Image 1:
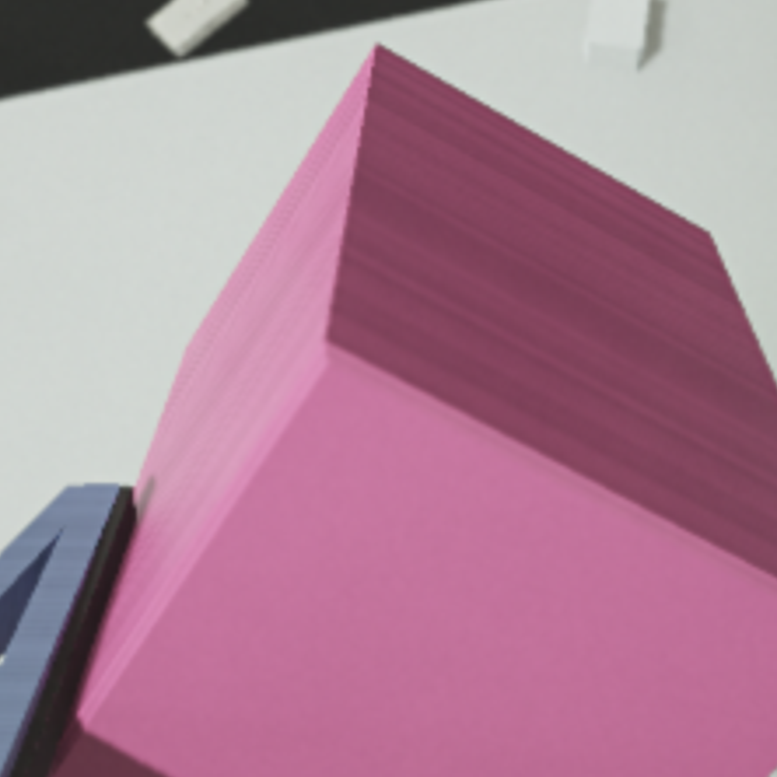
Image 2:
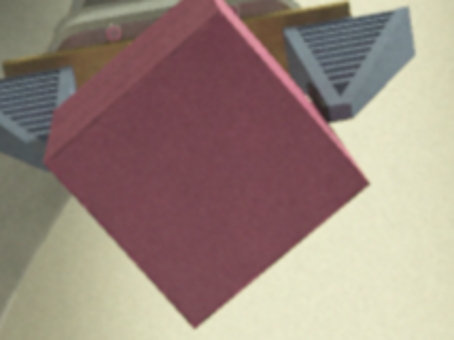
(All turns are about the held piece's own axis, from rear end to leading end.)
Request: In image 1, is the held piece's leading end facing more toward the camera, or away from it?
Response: away
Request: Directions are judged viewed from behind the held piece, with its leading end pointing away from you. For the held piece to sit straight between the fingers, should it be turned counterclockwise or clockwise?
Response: counterclockwise
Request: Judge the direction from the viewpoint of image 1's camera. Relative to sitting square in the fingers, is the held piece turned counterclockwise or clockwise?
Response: clockwise
